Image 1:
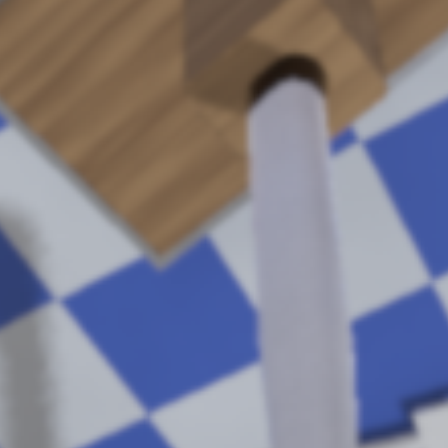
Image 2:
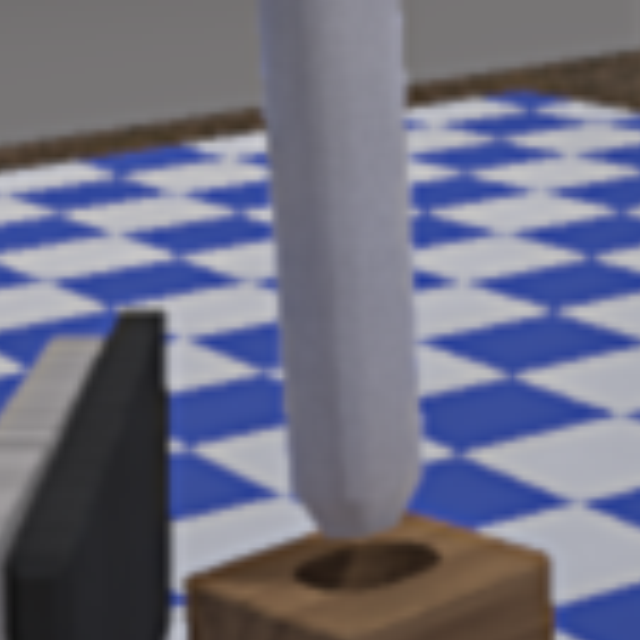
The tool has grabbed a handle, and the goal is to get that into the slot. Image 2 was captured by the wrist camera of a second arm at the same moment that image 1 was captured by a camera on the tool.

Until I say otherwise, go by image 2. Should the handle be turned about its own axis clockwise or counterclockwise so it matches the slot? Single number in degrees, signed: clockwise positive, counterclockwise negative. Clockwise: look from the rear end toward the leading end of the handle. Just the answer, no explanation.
0.0
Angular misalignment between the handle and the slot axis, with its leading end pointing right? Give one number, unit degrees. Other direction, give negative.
-0.1
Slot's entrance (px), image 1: (286, 92)
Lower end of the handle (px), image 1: (284, 102)
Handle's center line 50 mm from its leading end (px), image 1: (303, 318)
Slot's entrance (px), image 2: (367, 565)
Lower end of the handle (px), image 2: (359, 525)
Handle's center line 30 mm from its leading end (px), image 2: (338, 158)
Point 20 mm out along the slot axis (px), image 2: (353, 326)
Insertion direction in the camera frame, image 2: [0.05, 0.95, 0.29]
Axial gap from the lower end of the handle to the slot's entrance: 3.4 mm
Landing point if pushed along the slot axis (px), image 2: (361, 564)
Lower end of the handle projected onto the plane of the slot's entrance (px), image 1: (283, 90)
